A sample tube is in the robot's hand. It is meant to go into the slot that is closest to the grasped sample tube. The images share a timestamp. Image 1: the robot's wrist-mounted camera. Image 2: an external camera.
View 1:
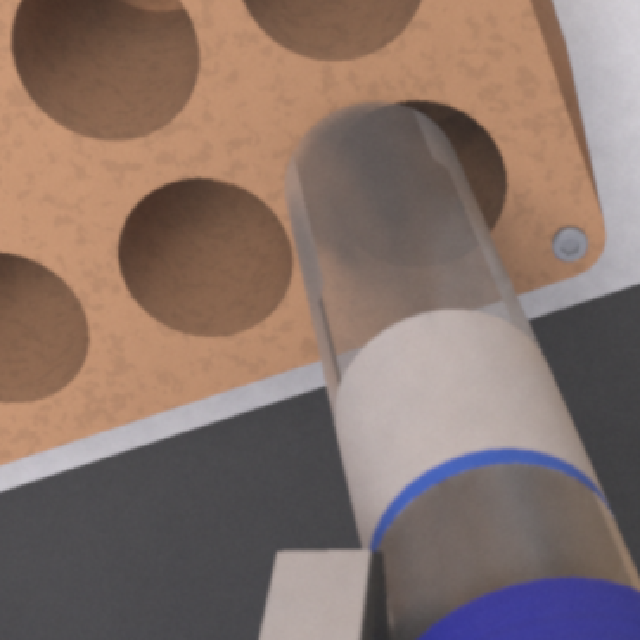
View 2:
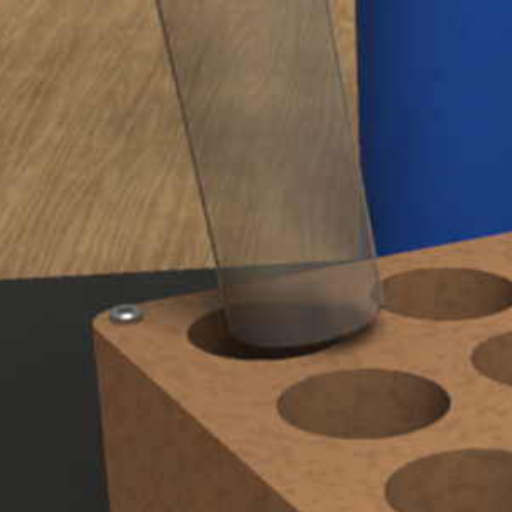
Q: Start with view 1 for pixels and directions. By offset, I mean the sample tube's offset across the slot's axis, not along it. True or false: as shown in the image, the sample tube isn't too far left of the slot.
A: False

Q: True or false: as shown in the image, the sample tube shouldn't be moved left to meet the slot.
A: True

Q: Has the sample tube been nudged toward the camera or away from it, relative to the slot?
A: Toward it

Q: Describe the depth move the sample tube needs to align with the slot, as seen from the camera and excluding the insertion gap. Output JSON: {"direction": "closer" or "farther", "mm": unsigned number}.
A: {"direction": "farther", "mm": 1}

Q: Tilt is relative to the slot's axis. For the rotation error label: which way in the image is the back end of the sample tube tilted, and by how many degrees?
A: Right, 9°

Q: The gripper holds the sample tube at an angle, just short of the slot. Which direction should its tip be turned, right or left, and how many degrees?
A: Right, 9 degrees
